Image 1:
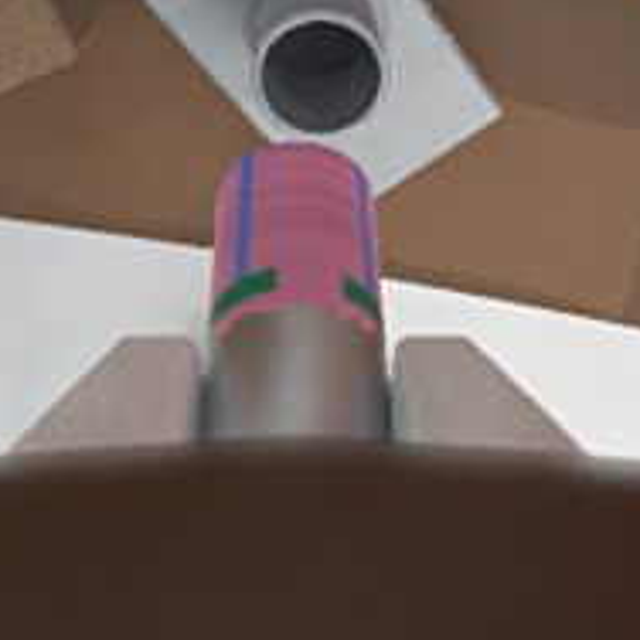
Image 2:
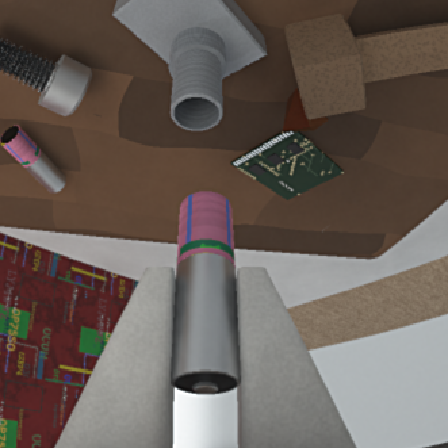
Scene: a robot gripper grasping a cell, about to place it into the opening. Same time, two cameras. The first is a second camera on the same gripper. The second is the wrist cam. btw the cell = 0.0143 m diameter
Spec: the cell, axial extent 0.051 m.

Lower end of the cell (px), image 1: (295, 201)
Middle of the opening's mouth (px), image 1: (320, 78)
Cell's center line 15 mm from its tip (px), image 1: (295, 315)
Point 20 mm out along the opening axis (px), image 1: (324, 134)
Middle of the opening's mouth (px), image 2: (196, 113)
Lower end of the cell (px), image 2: (205, 209)
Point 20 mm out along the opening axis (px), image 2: (195, 160)
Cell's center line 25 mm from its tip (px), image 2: (205, 284)
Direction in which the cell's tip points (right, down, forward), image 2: [0.00, -0.73, 0.69]
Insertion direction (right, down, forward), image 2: [0.00, -0.87, 0.50]
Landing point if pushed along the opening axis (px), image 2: (205, 113)
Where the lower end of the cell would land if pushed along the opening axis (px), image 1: (295, 79)
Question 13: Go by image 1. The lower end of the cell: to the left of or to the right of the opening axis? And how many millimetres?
3.1 mm left
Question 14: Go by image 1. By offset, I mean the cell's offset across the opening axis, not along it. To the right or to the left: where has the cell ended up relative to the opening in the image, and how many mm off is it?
To the left, 3.1 mm
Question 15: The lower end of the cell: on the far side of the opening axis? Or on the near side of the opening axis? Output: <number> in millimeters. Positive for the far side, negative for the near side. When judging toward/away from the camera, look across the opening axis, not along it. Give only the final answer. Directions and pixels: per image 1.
0.0
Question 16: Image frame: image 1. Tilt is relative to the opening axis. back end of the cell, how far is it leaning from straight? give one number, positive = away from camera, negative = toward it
+13°
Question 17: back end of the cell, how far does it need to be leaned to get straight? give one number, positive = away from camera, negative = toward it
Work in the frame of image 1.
-13°
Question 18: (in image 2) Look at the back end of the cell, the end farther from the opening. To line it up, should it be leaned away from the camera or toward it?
Away
